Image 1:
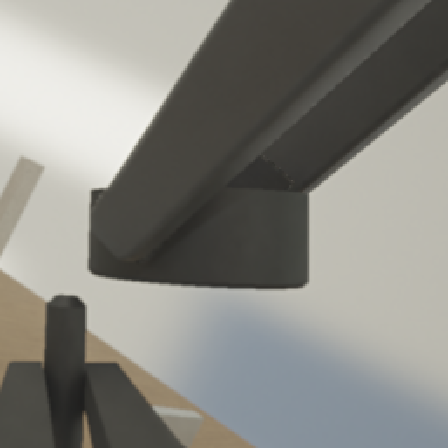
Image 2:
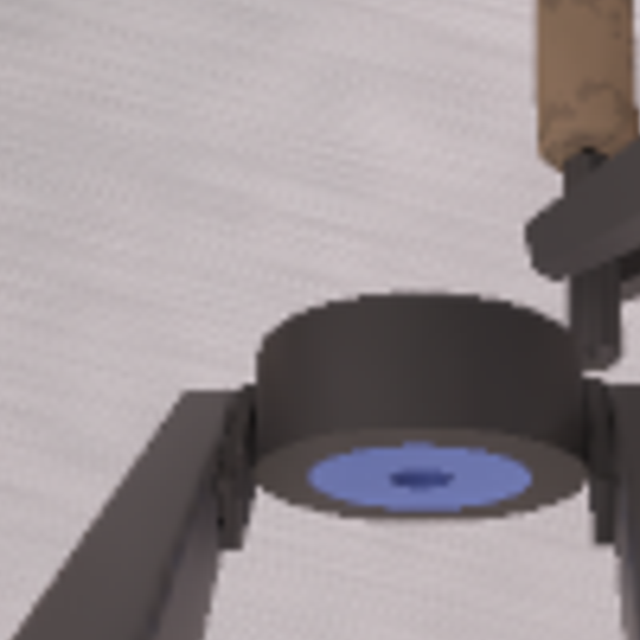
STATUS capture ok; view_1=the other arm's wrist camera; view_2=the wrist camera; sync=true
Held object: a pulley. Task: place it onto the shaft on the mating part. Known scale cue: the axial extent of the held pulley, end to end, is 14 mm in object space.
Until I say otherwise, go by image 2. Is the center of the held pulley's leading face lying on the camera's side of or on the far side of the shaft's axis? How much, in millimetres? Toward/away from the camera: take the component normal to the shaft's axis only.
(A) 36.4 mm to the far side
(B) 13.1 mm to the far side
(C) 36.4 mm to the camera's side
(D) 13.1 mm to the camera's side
D
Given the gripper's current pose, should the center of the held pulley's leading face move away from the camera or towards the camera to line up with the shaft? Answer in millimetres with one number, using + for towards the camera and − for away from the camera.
-13.1
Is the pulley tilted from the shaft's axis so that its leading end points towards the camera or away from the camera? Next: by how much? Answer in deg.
0°
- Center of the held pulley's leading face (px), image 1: (193, 279)
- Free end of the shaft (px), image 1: (66, 295)
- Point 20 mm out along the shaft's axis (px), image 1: (71, 165)
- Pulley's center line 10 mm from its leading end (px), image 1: (194, 219)
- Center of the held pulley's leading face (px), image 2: (421, 351)
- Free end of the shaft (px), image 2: (595, 367)
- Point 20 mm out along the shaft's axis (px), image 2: (601, 538)
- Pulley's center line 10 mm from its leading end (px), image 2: (420, 440)
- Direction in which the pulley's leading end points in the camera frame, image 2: [0.01, -0.93, 0.37]
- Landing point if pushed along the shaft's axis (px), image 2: (421, 327)
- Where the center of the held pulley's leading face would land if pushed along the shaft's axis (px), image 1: (193, 295)
